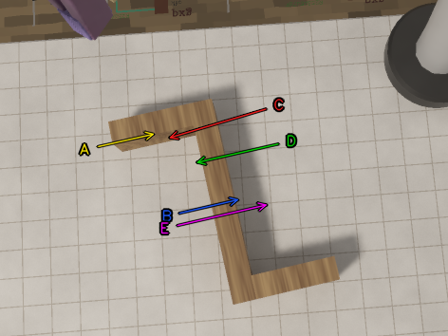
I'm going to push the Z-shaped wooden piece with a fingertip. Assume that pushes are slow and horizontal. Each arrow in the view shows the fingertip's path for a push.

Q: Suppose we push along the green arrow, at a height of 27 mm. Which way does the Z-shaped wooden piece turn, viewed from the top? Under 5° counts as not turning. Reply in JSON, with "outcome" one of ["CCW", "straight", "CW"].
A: {"outcome": "CCW"}
